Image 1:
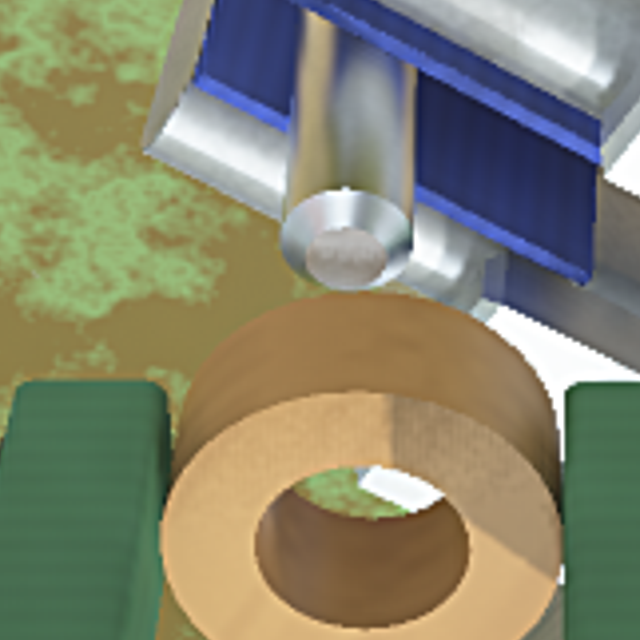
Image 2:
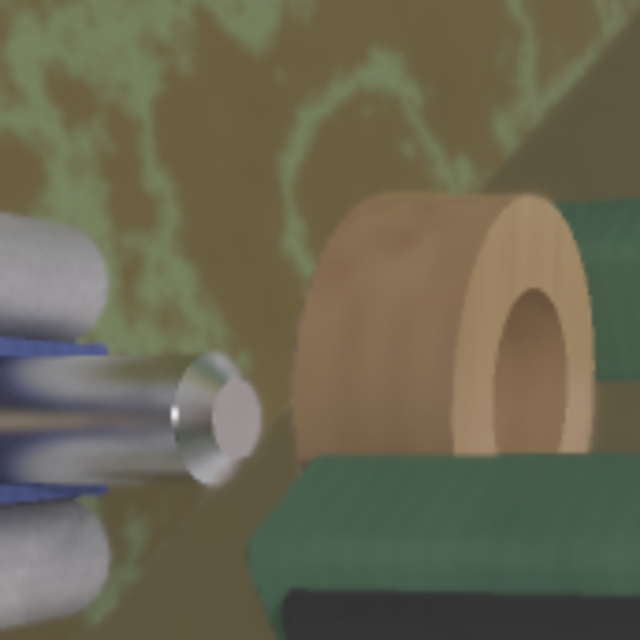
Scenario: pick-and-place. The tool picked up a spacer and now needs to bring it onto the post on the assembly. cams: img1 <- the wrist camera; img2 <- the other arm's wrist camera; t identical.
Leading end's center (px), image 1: (370, 440)
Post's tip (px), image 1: (346, 258)
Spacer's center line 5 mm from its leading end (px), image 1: (365, 504)
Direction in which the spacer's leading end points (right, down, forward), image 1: [-0.01, -0.49, 0.87]
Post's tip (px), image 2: (237, 419)
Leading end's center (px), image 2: (386, 385)
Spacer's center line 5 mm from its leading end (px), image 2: (473, 390)
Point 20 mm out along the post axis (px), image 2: (557, 417)
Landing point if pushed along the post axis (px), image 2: (206, 388)
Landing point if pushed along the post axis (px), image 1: (374, 297)
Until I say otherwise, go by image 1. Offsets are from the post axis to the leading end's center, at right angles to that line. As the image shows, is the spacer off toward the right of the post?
Yes
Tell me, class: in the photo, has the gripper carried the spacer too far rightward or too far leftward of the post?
It has carried it too far rightward.
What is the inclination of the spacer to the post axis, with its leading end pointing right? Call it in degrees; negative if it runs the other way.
1.4
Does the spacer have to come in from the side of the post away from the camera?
Yes
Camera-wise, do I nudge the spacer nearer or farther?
nearer
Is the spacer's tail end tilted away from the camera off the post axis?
No
